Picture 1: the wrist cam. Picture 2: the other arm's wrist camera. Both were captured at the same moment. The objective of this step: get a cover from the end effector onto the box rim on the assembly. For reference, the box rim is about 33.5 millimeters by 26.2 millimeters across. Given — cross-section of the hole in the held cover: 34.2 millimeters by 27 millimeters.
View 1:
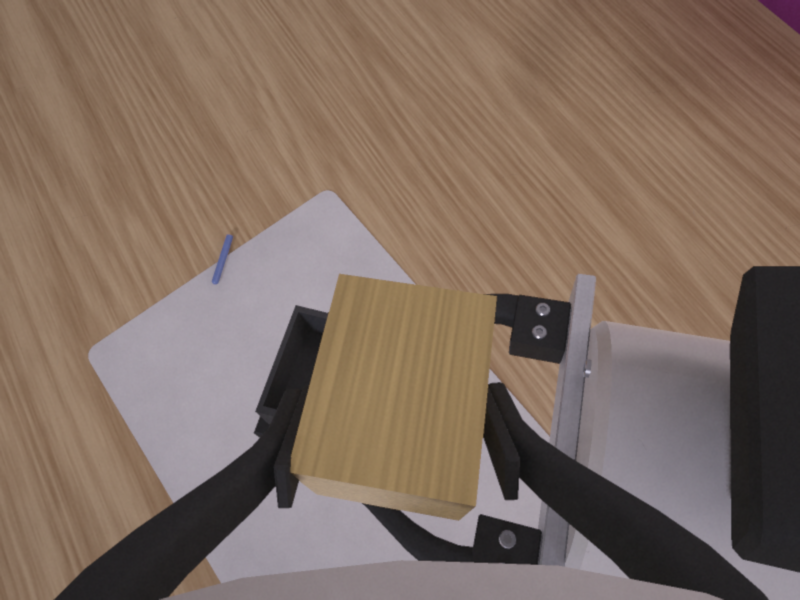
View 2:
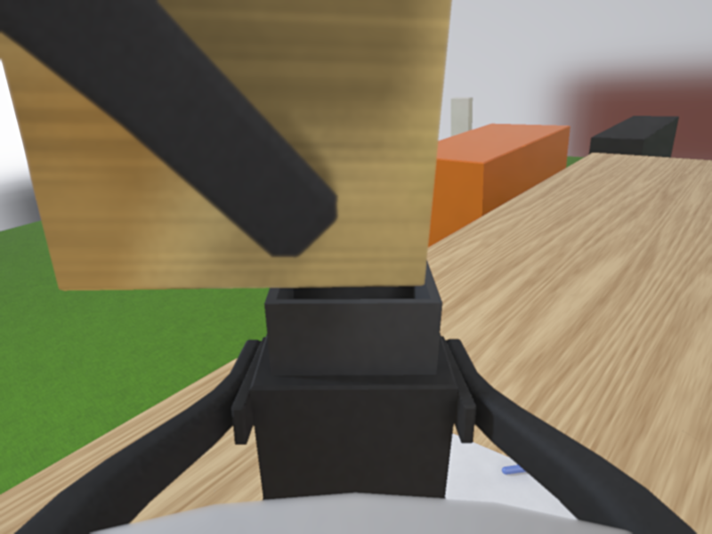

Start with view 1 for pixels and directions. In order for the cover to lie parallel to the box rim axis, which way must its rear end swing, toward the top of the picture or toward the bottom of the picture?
down

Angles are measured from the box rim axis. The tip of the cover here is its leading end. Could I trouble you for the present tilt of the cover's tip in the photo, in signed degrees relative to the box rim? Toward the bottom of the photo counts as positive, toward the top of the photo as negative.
+2°

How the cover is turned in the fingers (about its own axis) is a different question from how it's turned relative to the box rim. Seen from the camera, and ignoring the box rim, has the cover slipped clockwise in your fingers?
Yes

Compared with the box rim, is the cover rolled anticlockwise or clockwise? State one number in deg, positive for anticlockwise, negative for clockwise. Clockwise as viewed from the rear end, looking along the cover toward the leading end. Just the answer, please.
5

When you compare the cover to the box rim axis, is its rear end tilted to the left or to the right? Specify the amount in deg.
left, 1 degree

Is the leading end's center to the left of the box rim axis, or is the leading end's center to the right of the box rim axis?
right

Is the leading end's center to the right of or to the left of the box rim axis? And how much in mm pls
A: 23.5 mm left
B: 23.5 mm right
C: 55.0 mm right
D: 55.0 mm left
B

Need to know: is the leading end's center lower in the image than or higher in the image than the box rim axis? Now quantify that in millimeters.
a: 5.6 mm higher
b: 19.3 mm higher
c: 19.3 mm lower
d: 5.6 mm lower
c

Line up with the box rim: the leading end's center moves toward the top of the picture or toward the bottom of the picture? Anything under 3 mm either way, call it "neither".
up
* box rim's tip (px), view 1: (319, 366)
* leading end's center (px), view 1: (401, 420)
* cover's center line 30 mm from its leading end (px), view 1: (400, 380)
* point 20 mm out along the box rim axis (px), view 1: (308, 342)
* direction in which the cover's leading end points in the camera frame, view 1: [0.01, 0.46, 0.89]
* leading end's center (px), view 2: (262, 239)
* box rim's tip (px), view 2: (353, 272)
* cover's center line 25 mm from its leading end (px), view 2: (251, 41)
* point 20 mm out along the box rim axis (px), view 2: (353, 180)
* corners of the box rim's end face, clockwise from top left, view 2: (283, 249), (423, 248), (442, 302), (264, 303)
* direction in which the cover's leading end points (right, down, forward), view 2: [-0.03, 0.92, 0.40]
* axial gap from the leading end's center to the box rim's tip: 18.6 mm
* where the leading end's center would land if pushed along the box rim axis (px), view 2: (272, 348)
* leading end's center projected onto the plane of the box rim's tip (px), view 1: (401, 435)
